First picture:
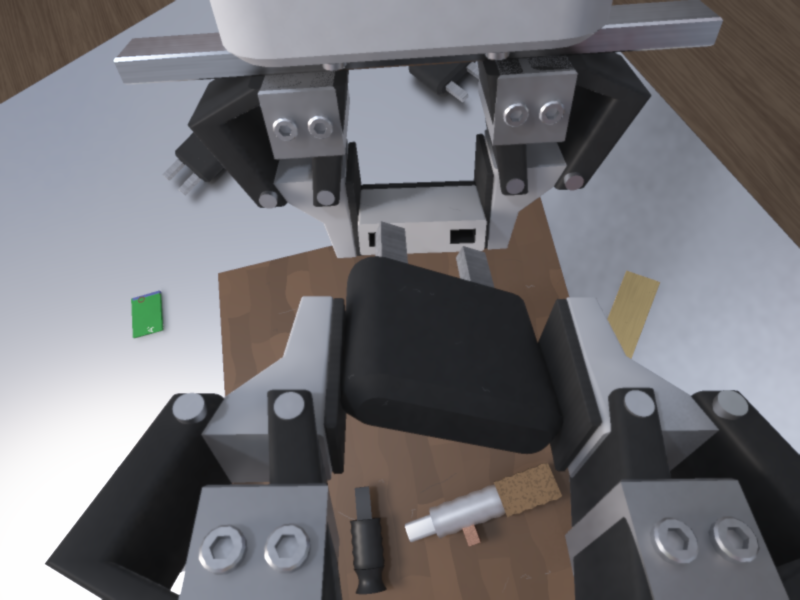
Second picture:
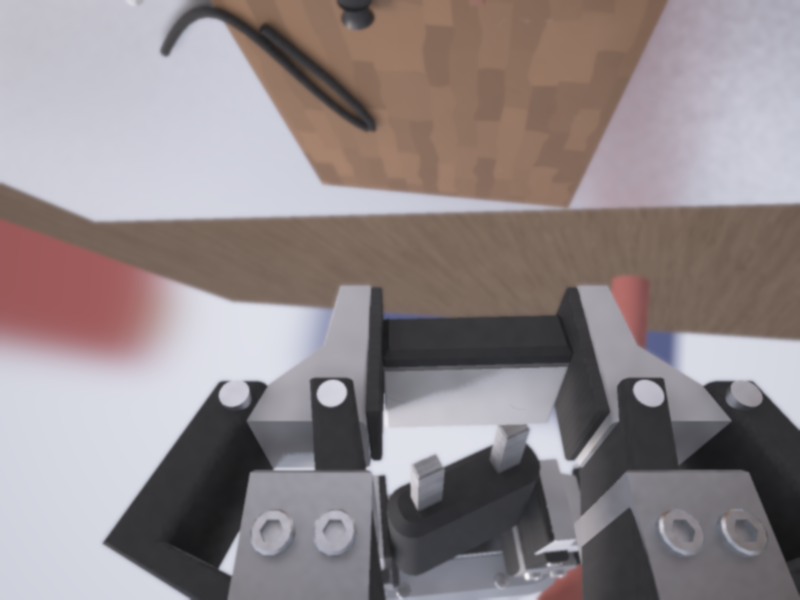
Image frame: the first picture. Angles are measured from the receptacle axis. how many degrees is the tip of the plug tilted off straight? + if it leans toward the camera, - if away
+2°
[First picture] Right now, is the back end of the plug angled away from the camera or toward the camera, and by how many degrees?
Away from the camera, 2 degrees
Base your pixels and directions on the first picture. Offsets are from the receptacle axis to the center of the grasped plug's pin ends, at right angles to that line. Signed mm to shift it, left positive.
2 mm
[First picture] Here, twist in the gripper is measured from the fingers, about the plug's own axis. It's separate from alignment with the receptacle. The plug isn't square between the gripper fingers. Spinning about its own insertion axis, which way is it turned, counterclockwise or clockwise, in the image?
clockwise
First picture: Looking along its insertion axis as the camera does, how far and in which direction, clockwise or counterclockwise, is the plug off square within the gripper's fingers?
It's 19° clockwise off square in the fingers.
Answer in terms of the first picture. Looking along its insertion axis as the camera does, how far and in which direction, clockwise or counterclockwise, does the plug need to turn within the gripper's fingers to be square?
It needs to turn 19° counterclockwise in the fingers.
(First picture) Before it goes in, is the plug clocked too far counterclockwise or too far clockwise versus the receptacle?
clockwise
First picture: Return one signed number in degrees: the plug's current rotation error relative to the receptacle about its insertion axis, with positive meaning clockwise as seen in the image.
23
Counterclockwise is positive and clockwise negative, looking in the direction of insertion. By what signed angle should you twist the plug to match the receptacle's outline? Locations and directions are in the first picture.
+23°
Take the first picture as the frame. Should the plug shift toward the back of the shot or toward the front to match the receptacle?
Toward the back
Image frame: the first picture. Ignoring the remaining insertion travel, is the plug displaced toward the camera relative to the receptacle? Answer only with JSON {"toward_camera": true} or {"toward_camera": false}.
{"toward_camera": true}
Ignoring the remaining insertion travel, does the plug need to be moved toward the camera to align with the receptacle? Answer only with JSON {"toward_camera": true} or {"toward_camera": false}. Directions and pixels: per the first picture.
{"toward_camera": false}
